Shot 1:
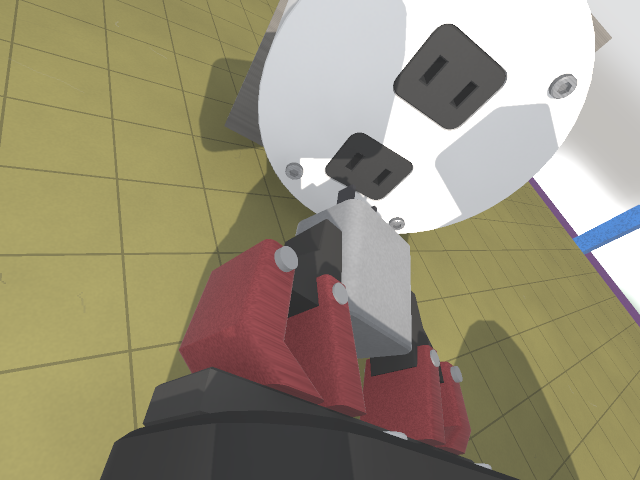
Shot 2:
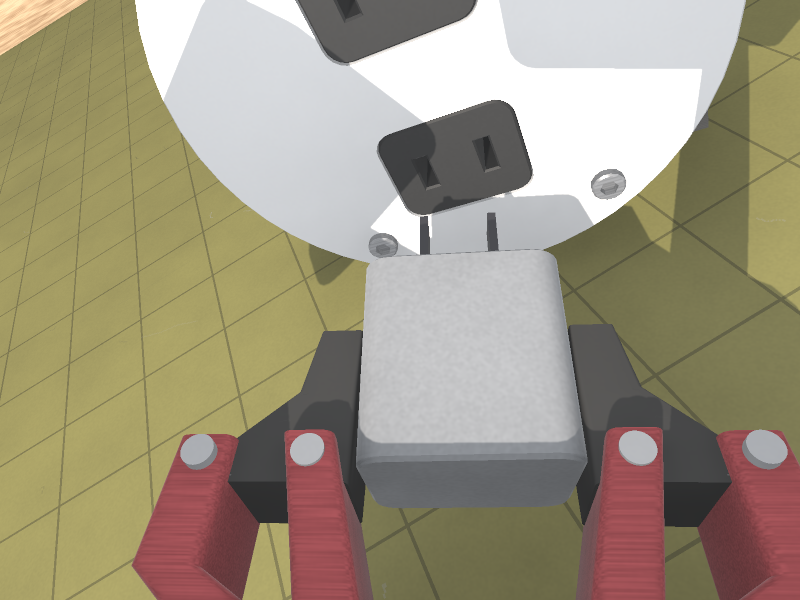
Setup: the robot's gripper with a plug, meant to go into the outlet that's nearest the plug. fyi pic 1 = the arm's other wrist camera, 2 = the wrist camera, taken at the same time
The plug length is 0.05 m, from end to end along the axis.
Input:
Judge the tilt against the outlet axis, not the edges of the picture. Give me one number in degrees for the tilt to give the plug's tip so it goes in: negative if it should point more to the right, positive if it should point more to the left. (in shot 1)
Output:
+6.2°
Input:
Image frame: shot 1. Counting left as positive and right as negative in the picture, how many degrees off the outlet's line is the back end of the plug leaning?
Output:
6.2°
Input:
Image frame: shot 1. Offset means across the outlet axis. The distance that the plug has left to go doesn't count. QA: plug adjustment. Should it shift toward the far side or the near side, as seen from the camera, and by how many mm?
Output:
Near side, 2.7 mm
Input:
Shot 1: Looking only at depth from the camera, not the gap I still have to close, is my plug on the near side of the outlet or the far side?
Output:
It's on the far side.
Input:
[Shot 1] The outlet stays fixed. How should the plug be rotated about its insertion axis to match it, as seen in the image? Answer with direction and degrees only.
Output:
counterclockwise 17.1 degrees
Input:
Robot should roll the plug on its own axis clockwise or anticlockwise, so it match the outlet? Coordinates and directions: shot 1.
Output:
anticlockwise
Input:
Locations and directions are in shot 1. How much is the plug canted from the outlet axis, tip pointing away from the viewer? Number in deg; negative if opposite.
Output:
-5.1
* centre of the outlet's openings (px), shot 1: (368,170)
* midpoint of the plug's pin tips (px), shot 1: (358,198)
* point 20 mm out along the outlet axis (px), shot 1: (371,207)
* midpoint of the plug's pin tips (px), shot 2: (457,223)
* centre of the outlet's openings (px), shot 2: (456,163)
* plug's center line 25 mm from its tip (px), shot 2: (463,336)
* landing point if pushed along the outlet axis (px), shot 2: (456,183)
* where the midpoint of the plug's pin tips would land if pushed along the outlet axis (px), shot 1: (357,176)
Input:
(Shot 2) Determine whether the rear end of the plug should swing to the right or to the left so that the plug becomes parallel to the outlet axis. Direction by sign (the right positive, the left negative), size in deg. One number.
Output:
-1.0
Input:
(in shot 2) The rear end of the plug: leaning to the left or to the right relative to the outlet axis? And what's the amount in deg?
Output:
1.0° right
